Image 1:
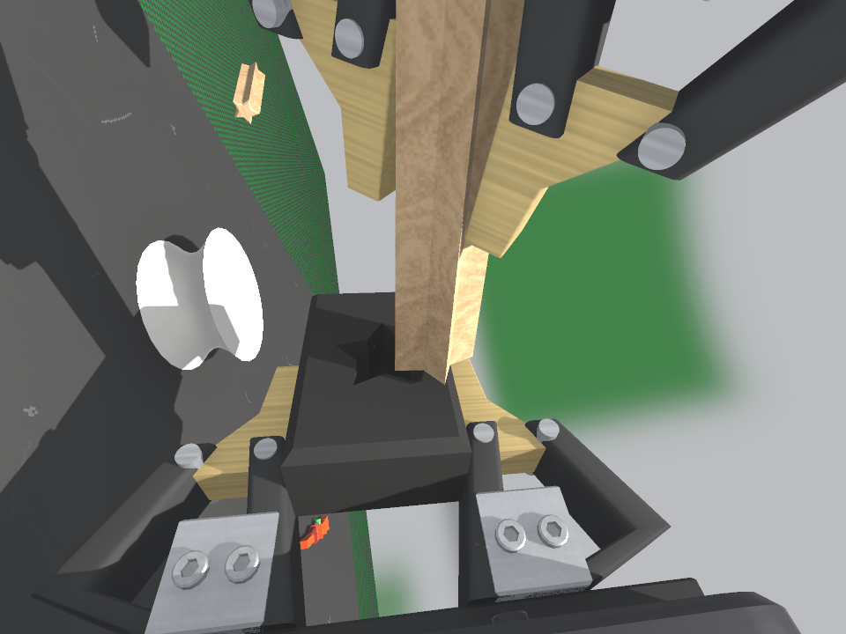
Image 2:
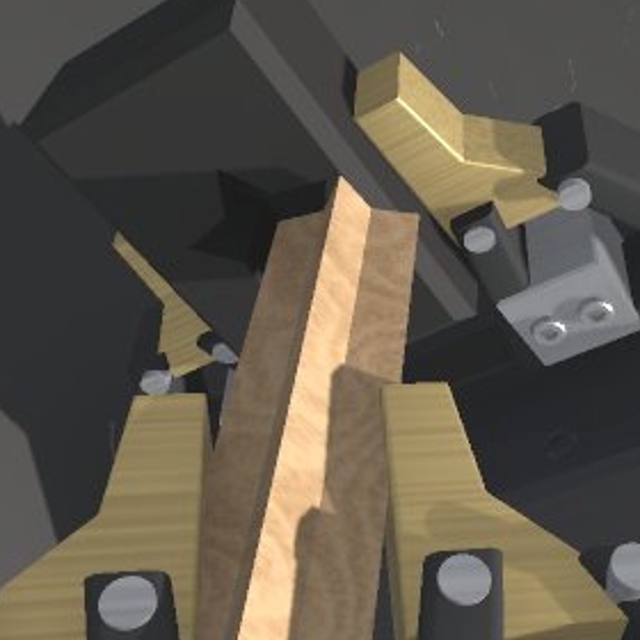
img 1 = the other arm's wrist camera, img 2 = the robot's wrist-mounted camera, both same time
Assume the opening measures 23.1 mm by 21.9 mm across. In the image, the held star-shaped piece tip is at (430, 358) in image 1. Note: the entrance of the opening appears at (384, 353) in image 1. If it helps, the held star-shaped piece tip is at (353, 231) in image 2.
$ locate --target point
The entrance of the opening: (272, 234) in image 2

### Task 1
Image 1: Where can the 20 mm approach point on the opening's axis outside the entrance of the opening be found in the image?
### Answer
(382, 282)

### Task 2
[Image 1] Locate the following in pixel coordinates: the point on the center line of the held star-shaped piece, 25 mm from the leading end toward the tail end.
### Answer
(437, 264)

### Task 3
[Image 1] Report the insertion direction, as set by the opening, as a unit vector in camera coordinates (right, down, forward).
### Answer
[-0.05, 0.81, 0.58]

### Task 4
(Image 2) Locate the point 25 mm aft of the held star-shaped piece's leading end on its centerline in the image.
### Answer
(327, 364)

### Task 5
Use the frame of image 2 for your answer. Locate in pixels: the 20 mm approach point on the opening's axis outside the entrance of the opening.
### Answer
(242, 334)

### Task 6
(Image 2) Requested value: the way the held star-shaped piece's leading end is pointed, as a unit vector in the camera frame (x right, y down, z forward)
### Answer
[0.05, -0.63, 0.77]

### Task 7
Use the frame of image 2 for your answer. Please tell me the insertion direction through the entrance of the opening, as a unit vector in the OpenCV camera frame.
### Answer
[0.05, -0.62, 0.78]

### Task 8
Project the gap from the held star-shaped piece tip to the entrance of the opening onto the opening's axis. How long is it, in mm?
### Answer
1.6 mm

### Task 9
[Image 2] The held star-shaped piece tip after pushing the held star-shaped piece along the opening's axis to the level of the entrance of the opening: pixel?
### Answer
(354, 224)

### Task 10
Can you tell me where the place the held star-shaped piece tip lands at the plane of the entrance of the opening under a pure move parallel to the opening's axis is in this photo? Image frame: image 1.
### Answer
(430, 362)

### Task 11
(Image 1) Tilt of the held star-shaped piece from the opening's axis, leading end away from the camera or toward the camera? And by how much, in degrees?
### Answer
Away, 1°

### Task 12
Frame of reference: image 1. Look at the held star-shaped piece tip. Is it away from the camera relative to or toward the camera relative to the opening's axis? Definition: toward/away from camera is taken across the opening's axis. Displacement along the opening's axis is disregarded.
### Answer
Toward

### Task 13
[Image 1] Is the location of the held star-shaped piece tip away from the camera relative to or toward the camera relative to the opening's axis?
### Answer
Toward

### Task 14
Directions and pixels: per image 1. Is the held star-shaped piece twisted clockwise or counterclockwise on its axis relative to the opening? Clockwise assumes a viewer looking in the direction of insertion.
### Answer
Clockwise

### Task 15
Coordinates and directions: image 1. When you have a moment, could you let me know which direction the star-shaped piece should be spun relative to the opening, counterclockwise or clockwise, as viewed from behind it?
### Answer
Counterclockwise

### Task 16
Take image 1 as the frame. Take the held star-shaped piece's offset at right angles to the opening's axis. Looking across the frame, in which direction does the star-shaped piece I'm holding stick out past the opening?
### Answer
To the right.

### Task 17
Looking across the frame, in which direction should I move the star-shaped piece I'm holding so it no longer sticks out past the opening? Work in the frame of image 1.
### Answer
To the left.

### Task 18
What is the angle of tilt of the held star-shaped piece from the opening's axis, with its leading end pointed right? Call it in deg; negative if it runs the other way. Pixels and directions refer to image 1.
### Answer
0
